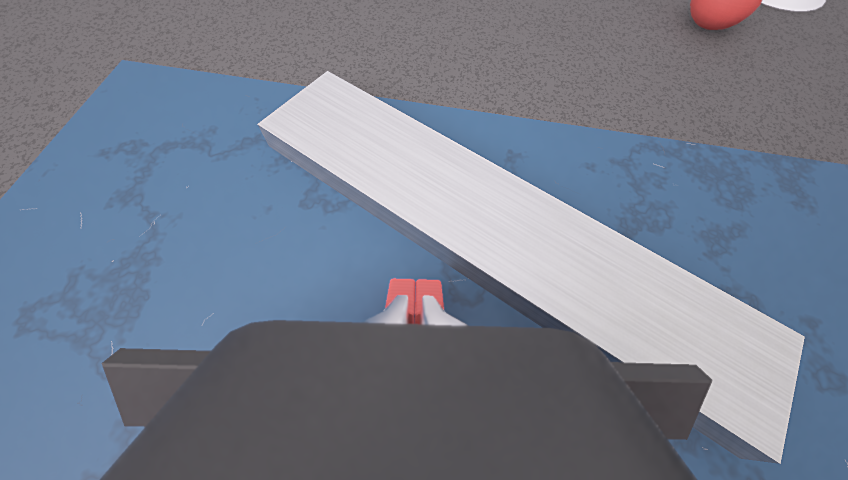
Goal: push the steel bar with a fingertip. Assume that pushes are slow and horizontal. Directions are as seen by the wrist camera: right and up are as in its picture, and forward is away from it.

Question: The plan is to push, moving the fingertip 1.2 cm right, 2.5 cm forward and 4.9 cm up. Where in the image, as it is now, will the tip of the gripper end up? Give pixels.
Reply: [444, 172]

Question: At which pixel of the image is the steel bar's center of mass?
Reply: [491, 225]

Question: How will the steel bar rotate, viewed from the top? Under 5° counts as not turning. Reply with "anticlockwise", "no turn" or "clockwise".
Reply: clockwise
